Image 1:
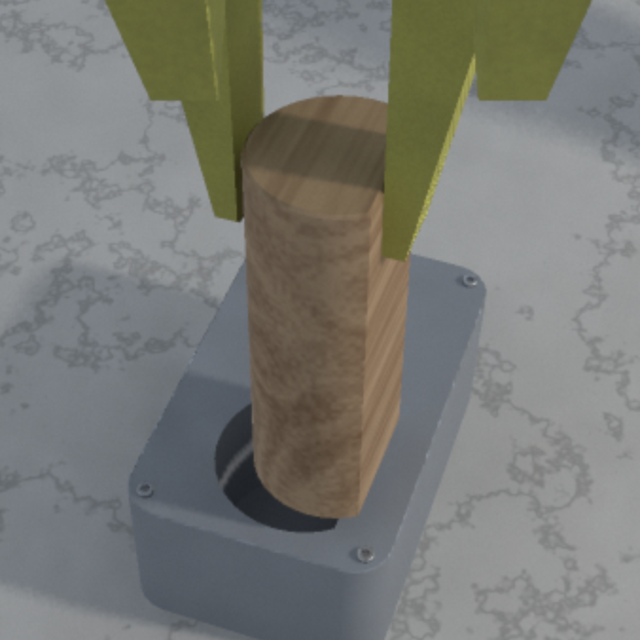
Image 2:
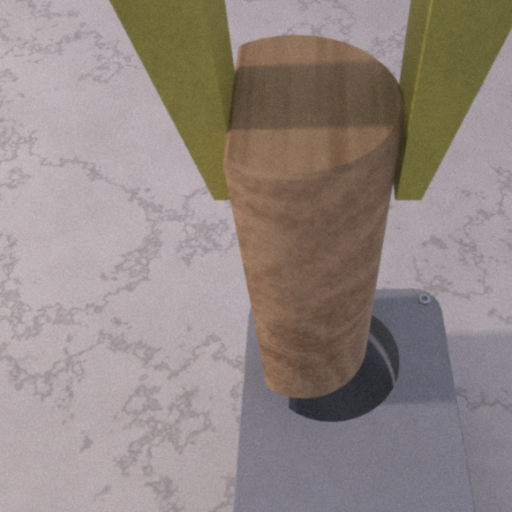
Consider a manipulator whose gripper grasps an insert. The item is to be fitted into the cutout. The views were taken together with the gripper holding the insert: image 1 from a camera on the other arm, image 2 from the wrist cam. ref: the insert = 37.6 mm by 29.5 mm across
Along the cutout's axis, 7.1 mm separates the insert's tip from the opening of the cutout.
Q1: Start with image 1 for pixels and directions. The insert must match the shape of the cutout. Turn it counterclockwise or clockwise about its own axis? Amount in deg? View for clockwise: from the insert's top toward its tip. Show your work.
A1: Across its tip, its midline runs from [278, 440] to [392, 471]
Matched to the cutout, that would run from [277, 440] to [393, 471]
So it's rolled about 0°
Final answer: 0°
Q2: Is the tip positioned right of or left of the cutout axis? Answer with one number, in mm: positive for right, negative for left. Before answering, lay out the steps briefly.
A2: Tip at [335, 455], cutout at [304, 458]
Gap along the axis ≈ 7.1 mm
Pushed straight in, it lands at [334, 474]
Its miss has a component of 30.4 px right
Scale that way ≈ 4.23 px/mm
Offset = 30.4 / 4.23 = 7.2 mm
Final answer: 7.2
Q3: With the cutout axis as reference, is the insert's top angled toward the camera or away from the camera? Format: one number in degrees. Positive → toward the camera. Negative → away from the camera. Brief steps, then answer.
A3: Tip at [335, 455]
50 mm back along its center line: [338, 297]
If it were straight, that would be at [342, 306]
The difference has a component of 9.8 px away from the camera
At about 3.54 px/mm, that's 9.8 / 3.54 = 2.8 mm
Its top leans asin(2.8 / 50) = 3° that way, so its tip points toward the camera
Final answer: -3
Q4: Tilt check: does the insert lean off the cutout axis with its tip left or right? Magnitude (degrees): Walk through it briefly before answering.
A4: Tip at [335, 455]
50 mm back along its center line: [338, 297]
If it were straight, that would be at [342, 306]
The difference has a component of 3.8 px left
At about 4.87 px/mm, that's 3.8 / 4.87 = 0.8 mm
Its top leans asin(0.8 / 50) = 1° that way, so its tip points right
Final answer: 1° right
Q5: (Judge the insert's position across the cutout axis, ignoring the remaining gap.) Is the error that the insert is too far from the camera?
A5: No
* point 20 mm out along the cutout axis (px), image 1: [305, 404]
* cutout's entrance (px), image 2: [331, 358]
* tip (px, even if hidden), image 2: [304, 341]
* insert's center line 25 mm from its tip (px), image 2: [302, 297]
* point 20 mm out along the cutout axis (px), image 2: [331, 323]
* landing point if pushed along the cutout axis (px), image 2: [305, 353]
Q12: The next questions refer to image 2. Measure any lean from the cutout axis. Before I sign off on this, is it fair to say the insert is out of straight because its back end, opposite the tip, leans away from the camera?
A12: No
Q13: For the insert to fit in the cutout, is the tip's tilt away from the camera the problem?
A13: Yes
